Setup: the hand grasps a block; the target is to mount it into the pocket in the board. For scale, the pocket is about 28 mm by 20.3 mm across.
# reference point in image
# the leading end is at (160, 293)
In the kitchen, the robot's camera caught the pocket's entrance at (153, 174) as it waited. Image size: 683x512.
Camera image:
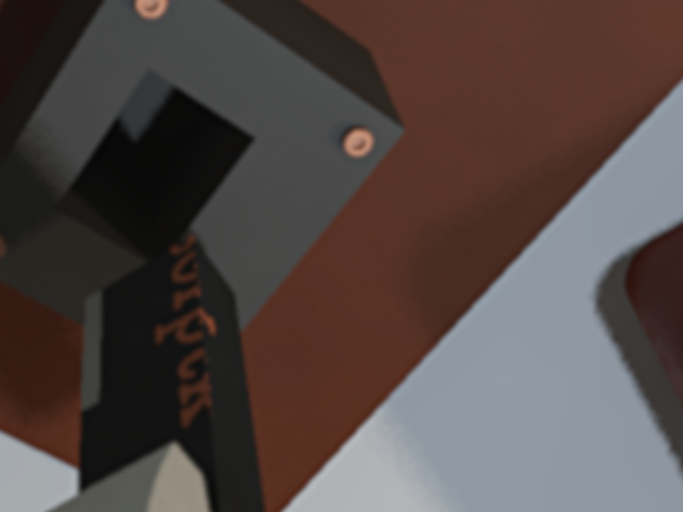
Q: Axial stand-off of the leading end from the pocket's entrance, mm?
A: 13.8 mm
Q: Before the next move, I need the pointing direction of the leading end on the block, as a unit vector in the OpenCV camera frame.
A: [-0.05, -0.61, 0.79]
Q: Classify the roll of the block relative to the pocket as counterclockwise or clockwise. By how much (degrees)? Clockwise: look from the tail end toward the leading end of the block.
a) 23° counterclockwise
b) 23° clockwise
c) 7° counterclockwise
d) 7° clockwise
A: b
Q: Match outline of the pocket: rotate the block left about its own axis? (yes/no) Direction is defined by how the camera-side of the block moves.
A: Yes
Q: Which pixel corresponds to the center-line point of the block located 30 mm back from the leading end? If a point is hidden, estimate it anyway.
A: (165, 403)
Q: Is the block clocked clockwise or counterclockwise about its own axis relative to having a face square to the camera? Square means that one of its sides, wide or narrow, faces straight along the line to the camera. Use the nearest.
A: Counterclockwise
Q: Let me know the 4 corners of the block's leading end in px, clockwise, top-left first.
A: (92, 297), (191, 238), (228, 290), (131, 345)
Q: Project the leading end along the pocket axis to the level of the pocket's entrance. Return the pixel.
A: (158, 251)
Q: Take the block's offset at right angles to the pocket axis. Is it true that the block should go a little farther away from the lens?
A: No
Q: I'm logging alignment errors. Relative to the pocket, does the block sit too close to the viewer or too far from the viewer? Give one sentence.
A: It sits too far from the viewer.
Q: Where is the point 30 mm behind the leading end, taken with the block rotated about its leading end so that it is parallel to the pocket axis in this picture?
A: (165, 403)
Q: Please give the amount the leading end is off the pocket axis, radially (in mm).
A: 14.0 mm
